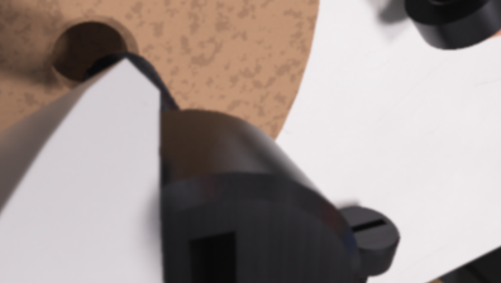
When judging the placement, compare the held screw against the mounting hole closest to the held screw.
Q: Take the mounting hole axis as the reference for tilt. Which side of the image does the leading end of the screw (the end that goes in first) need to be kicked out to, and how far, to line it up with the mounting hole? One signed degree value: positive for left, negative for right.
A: 3°
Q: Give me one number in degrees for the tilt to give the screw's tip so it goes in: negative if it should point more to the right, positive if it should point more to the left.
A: +3°
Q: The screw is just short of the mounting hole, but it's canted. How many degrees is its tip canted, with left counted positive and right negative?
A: -3°
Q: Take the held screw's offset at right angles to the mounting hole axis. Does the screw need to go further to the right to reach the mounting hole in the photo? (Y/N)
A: N
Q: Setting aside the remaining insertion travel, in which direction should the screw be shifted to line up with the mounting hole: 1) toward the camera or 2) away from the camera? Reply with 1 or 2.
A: 1
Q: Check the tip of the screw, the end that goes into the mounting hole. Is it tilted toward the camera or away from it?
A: Away from it
